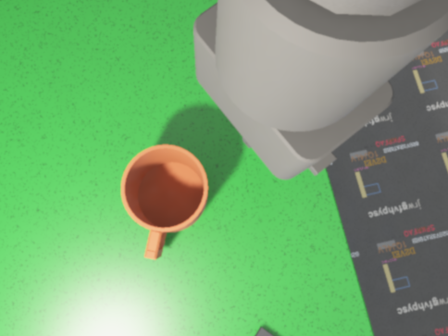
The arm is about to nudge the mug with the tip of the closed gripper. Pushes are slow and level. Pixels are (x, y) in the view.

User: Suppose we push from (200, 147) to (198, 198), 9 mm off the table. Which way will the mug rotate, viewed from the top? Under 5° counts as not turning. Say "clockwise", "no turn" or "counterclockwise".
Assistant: clockwise

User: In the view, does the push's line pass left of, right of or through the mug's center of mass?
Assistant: Right of it

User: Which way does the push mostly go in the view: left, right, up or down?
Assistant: down
